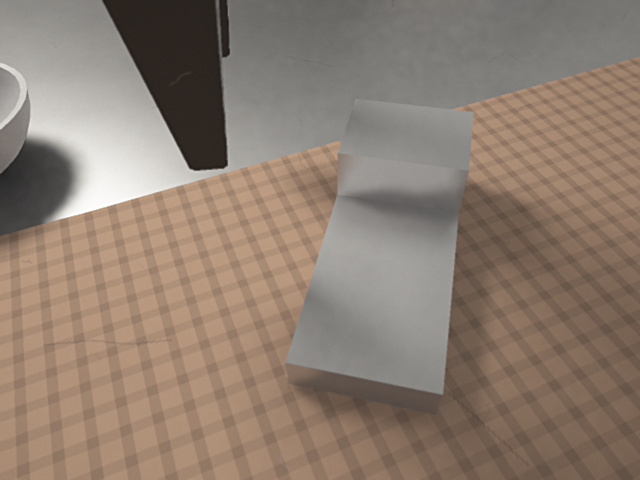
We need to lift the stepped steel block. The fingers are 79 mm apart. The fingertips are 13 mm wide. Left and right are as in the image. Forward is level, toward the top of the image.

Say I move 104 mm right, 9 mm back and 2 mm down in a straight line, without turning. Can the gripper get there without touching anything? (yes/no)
yes
